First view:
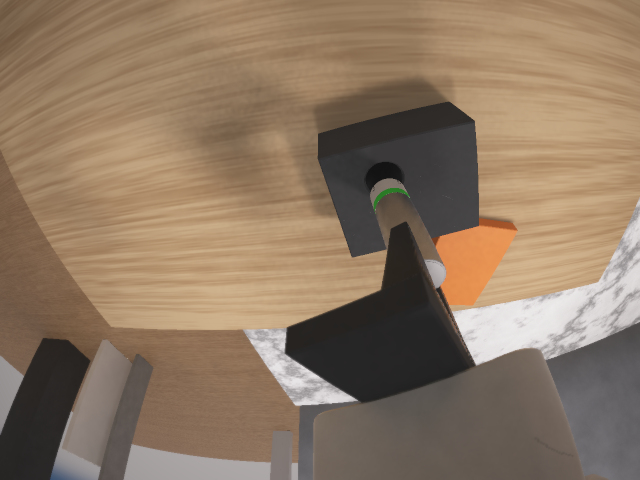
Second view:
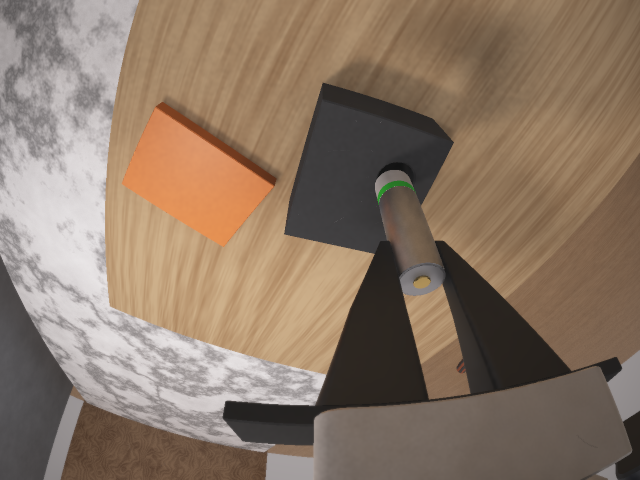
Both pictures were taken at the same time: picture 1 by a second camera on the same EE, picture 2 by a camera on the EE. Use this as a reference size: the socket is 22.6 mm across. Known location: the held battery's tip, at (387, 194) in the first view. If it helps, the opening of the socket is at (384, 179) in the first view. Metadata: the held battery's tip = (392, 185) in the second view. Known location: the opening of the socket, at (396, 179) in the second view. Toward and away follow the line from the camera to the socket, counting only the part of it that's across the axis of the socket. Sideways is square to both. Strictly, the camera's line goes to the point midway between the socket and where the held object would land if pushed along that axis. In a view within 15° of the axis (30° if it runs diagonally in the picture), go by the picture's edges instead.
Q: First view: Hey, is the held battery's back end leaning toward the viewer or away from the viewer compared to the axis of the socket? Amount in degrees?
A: Toward, 1°

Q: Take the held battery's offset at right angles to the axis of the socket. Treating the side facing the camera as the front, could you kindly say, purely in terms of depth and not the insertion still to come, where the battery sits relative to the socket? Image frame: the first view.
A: Behind it

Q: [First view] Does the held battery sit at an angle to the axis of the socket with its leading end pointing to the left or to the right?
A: Left

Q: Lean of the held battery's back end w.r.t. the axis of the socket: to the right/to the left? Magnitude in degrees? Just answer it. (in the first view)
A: Right, 3°
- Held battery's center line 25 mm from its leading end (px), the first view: (397, 218)
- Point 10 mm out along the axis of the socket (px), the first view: (387, 187)
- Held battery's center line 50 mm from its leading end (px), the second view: (411, 246)
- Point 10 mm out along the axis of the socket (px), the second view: (399, 188)
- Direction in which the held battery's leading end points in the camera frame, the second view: [-0.01, -0.67, 0.74]
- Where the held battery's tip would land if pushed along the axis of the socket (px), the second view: (389, 177)
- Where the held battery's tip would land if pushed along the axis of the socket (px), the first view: (384, 186)
